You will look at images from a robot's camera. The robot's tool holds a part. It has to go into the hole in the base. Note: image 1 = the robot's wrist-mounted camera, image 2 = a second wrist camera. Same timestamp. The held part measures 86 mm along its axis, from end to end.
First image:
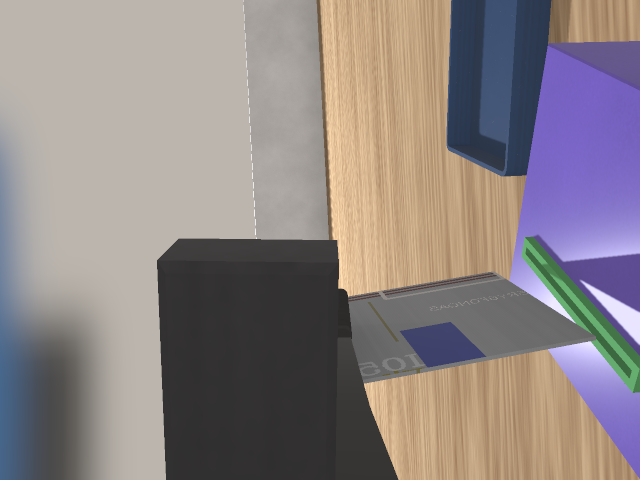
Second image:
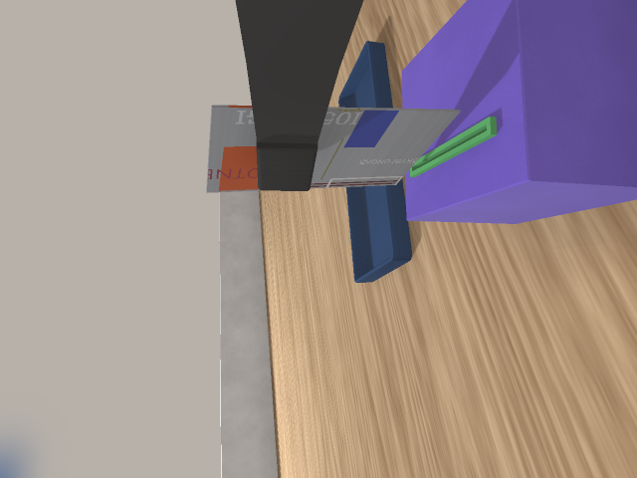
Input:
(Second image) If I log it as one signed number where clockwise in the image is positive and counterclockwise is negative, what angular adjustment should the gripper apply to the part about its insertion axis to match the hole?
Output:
15°

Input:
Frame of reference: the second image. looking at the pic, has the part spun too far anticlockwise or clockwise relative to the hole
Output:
anticlockwise

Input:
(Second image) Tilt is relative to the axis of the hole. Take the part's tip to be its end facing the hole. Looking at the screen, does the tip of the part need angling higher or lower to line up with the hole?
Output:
Lower

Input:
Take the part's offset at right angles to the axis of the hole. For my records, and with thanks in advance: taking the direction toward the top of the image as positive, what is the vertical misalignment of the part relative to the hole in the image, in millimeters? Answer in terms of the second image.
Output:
-0.9 mm

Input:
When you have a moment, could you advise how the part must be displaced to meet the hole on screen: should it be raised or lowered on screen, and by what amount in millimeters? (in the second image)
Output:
Raised, 0.9 mm

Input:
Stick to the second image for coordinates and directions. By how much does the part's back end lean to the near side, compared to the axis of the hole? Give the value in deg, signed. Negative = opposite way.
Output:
4

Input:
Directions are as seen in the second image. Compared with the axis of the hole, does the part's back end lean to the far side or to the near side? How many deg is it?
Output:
4° to the near side

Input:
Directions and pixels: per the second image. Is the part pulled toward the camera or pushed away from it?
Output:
pushed

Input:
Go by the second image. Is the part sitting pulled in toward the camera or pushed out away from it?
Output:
Pushed out away from the camera, 2.3 mm.
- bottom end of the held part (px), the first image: (537, 300)
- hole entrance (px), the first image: (570, 303)
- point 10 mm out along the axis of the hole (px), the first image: (532, 306)
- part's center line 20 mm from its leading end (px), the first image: (461, 314)
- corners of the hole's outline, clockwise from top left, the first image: (526, 247), (631, 370), (629, 378), (525, 254)
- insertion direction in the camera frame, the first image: [0.99, -0.05, 0.11]
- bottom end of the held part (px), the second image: (423, 152)
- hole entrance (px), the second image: (443, 151)
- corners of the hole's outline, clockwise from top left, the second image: (412, 166), (485, 124), (486, 130), (412, 171)
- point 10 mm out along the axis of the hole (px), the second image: (421, 149)
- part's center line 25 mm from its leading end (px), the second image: (368, 153)
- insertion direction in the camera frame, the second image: [0.97, 0.02, 0.25]
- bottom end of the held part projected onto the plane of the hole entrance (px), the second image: (440, 153)
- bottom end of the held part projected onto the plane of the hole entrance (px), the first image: (566, 298)
